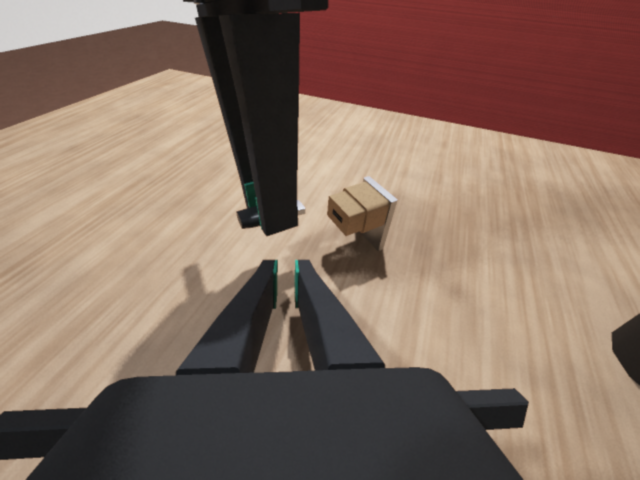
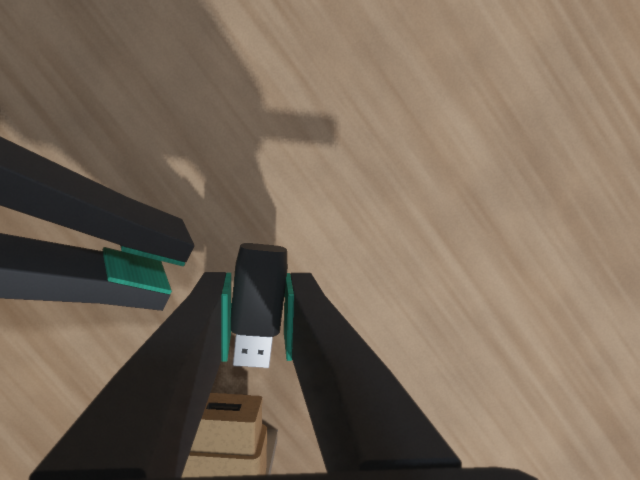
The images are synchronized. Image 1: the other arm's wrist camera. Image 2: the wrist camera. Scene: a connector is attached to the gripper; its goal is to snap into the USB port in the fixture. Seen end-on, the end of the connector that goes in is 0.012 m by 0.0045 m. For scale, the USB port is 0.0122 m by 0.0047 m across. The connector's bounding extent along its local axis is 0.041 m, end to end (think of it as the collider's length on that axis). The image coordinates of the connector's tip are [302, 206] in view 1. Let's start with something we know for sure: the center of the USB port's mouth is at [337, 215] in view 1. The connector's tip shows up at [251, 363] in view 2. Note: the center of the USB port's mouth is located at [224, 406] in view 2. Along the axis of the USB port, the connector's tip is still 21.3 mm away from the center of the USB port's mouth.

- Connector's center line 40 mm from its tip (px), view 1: [241, 219]
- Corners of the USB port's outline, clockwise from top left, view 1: [332, 208], [342, 218], [341, 223], [332, 213]
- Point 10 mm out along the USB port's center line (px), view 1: [324, 220]
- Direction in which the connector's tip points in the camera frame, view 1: [0.91, -0.23, 0.35]
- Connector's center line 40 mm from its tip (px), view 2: [263, 251]
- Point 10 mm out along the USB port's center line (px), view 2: [224, 381]
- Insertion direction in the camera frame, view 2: [-0.04, 0.97, 0.22]
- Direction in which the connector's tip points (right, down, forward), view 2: [-0.13, 0.96, 0.26]
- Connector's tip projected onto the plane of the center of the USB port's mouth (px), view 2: [250, 420]
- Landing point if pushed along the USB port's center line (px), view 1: [329, 198]
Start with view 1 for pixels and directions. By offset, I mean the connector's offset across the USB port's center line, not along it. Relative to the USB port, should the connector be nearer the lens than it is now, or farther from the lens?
Nearer
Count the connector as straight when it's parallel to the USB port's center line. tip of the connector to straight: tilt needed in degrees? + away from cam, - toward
+2°
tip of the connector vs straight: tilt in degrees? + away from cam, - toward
-2°
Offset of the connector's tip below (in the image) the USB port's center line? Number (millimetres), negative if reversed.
-13.1
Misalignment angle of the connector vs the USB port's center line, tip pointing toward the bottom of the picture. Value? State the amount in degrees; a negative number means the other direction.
5
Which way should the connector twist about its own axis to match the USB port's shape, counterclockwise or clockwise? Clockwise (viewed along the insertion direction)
Clockwise
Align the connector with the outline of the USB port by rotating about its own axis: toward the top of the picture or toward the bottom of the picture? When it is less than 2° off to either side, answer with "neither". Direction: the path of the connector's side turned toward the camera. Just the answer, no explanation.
Down
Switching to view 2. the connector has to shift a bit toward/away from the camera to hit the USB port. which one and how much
away, 9.6 mm
